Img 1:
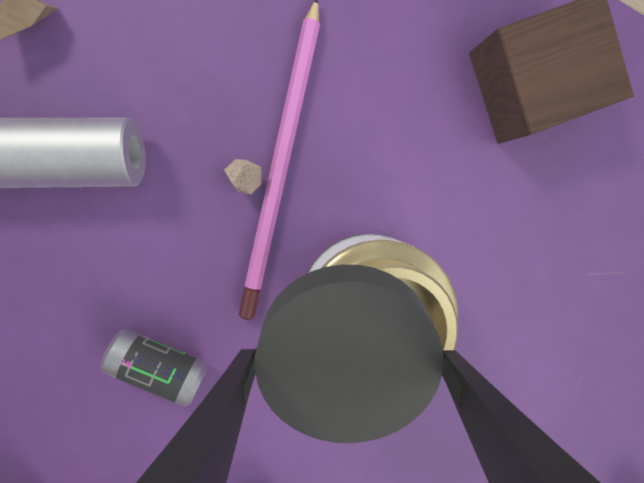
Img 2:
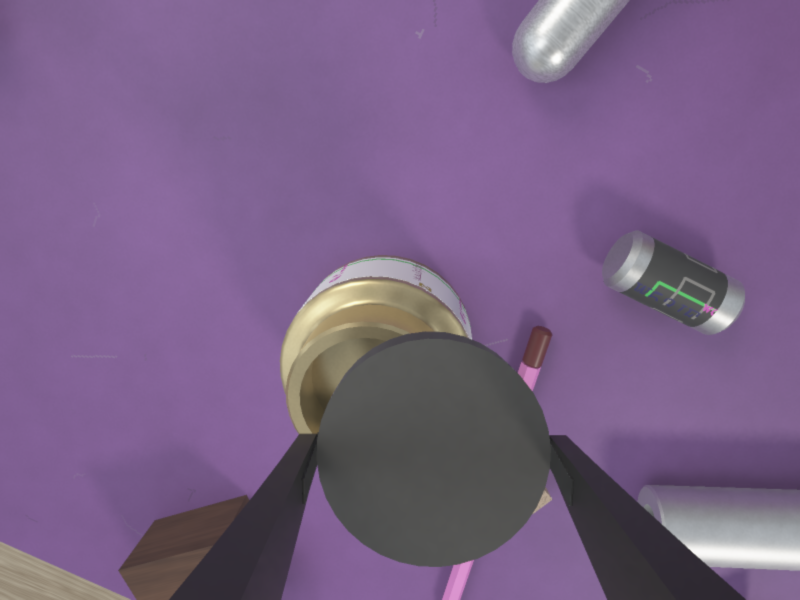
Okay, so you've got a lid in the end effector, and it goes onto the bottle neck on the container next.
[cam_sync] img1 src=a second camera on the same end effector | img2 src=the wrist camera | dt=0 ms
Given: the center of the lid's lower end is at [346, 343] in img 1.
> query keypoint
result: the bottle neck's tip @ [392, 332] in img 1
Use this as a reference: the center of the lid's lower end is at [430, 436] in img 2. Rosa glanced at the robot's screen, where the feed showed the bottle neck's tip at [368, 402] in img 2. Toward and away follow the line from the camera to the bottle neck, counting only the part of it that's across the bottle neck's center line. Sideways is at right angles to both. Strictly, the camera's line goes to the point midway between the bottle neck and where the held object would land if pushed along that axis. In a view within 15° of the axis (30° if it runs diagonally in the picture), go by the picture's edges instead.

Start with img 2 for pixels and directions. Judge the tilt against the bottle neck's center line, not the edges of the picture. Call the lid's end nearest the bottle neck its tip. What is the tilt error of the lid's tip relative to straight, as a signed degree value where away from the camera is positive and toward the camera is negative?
+13.8°
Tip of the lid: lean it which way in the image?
Right
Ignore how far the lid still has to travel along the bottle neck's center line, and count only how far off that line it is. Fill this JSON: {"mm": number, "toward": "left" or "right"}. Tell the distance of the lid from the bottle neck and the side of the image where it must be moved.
{"mm": 18, "toward": "left"}
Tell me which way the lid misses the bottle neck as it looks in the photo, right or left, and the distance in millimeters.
Right, 18 millimeters
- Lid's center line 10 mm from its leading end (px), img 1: [348, 361]
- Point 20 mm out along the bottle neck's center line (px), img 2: [358, 441]
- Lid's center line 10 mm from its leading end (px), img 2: [432, 450]
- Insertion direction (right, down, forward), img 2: [0.08, -0.31, 0.95]
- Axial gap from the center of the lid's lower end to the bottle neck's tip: 15 mm
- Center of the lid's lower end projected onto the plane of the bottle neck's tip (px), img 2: [431, 408]
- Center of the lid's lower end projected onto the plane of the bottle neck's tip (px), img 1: [341, 330]
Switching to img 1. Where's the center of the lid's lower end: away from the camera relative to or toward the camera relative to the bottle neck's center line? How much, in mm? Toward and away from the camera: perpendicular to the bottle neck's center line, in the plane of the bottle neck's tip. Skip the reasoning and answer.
Toward, 10 mm
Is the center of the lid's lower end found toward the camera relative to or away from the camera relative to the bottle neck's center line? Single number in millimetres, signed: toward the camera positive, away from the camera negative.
10
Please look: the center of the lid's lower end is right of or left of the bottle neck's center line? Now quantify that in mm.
Left, 15 mm
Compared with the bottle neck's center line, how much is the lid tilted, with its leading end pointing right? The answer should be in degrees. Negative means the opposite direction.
9.8
